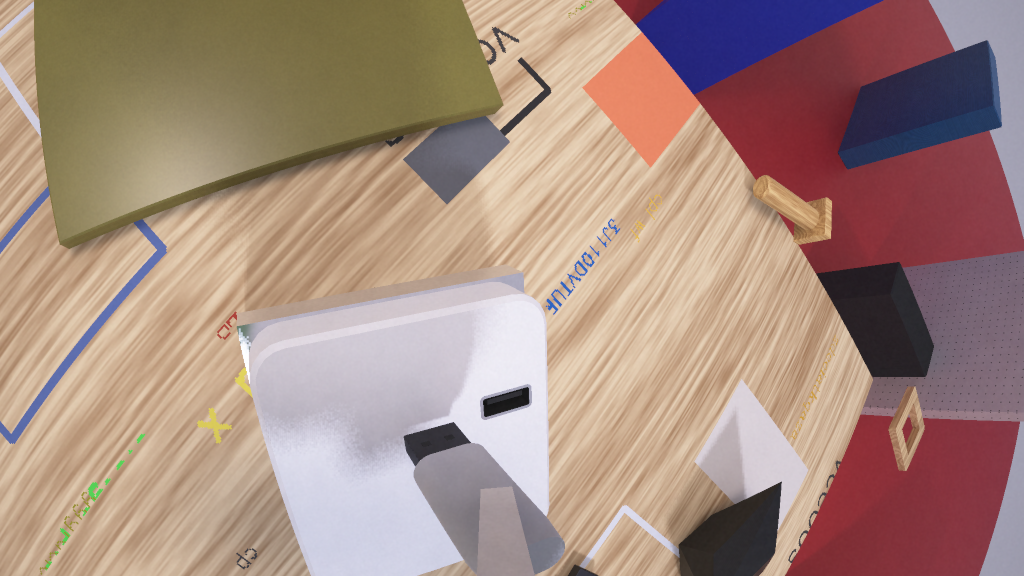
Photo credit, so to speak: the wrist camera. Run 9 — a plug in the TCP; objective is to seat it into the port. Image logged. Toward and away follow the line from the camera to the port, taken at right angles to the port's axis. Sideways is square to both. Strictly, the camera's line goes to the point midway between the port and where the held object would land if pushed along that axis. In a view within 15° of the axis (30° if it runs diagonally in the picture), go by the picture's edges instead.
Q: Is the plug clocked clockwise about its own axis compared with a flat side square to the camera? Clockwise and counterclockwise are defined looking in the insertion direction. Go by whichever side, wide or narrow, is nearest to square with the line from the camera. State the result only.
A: yes
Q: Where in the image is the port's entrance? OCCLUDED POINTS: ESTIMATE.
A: (506, 401)
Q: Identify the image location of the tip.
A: (430, 436)
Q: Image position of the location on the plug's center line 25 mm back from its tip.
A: (476, 500)
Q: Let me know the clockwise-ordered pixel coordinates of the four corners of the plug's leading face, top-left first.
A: (403, 435), (453, 421), (455, 437), (406, 452)
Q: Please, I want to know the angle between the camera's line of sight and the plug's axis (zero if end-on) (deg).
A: 36°
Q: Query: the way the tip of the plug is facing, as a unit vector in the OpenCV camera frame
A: [-0.46, -0.24, 0.85]
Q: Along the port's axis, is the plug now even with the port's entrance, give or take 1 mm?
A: no
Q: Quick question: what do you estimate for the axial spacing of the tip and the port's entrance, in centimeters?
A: 0.59 cm
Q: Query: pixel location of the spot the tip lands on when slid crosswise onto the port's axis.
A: (518, 412)
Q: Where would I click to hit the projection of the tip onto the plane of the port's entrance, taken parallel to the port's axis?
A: (421, 424)
